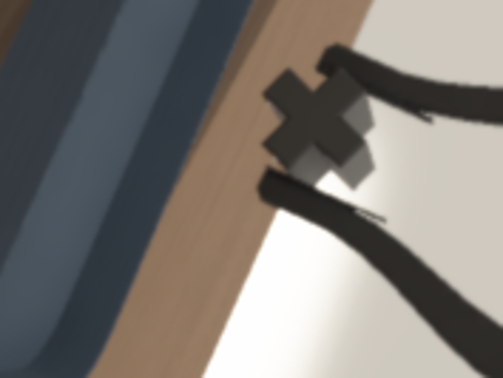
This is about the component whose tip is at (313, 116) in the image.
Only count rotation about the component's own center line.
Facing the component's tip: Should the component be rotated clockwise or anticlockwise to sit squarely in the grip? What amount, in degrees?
19° anticlockwise
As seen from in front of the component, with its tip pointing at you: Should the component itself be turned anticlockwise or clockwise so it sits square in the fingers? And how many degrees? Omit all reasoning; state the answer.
19° anticlockwise
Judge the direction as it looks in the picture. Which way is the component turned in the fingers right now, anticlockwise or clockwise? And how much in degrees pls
19° clockwise
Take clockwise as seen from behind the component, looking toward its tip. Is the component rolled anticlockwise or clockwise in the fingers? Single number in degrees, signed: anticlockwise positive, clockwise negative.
+19
